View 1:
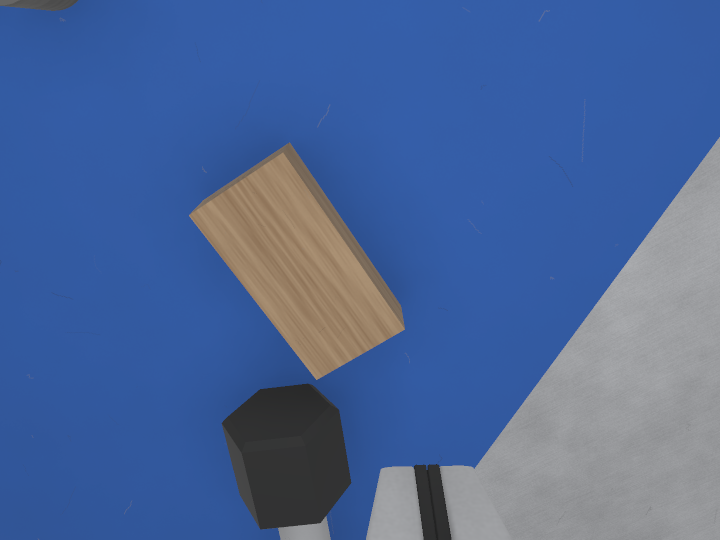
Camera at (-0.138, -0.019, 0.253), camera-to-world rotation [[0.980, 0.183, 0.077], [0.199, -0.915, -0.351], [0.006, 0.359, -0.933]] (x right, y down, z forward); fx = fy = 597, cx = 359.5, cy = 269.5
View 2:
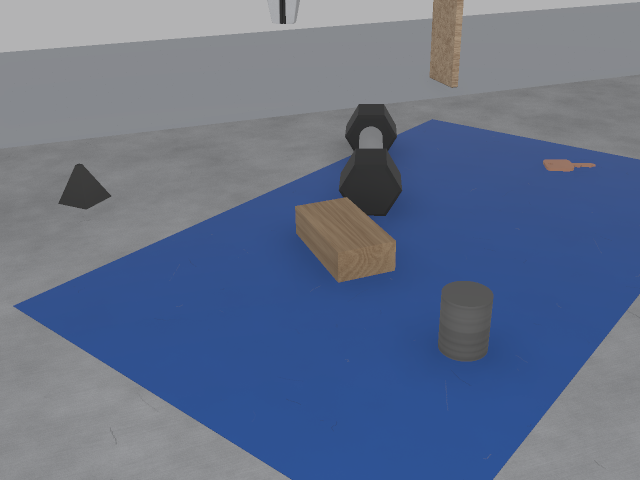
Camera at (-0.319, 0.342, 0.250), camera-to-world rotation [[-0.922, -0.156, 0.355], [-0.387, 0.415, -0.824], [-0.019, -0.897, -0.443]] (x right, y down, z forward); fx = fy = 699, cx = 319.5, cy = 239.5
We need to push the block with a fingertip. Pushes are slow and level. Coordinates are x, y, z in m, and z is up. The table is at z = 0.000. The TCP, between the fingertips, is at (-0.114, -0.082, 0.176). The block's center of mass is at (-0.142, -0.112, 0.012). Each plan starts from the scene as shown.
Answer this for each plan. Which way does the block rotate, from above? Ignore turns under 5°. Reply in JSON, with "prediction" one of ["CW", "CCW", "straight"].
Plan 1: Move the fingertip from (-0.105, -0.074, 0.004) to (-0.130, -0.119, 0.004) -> {"prediction": "CW"}
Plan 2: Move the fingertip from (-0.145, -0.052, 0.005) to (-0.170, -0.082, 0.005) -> {"prediction": "CCW"}
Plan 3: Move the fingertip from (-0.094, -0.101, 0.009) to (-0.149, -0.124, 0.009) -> {"prediction": "CW"}
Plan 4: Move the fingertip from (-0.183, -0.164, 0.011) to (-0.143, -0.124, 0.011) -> {"prediction": "CCW"}
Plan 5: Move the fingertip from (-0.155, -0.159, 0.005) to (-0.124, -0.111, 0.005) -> {"prediction": "CCW"}
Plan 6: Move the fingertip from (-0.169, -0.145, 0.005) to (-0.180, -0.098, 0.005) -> {"prediction": "CW"}
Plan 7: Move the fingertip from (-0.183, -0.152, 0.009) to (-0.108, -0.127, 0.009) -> {"prediction": "CCW"}
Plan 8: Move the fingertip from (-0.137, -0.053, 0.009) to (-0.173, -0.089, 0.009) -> {"prediction": "CCW"}
